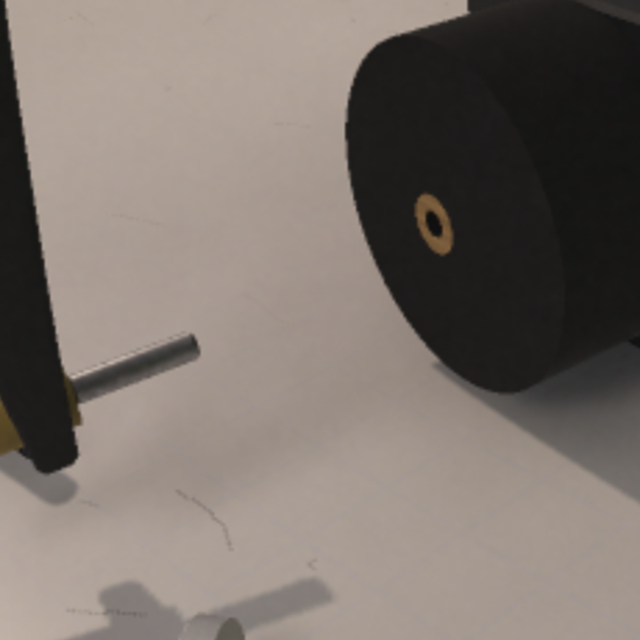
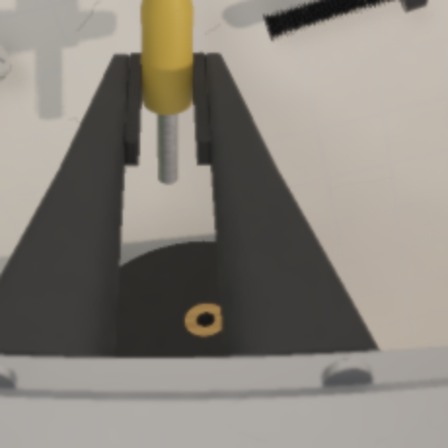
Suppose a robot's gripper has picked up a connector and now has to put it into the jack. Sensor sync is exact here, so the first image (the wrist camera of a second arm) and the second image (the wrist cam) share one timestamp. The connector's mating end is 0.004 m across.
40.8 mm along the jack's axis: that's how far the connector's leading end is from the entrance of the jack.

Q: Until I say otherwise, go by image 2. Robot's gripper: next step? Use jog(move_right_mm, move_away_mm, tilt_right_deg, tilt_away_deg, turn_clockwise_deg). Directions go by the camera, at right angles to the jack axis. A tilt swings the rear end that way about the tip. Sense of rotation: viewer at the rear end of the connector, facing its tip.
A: jog(2.5, -2.3, -8, -2, 0)
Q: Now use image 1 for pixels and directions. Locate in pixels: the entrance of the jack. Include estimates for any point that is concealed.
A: (434, 224)
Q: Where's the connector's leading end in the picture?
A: (195, 343)
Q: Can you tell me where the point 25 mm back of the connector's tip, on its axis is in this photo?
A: (20, 410)
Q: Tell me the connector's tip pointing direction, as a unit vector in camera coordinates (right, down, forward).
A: [0.82, -0.32, 0.47]
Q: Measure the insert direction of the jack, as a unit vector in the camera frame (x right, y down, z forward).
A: [0.74, -0.32, 0.59]
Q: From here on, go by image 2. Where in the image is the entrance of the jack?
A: (205, 319)
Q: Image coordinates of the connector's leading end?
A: (168, 180)
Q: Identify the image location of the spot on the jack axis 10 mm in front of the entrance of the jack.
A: (200, 290)
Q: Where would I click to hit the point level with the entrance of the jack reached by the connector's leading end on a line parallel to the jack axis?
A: (193, 313)
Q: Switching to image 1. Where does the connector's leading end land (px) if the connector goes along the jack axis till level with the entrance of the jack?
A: (446, 243)
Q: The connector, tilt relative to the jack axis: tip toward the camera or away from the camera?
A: Toward
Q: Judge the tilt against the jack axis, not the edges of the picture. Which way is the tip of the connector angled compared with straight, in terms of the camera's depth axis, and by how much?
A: Toward the camera, 8°
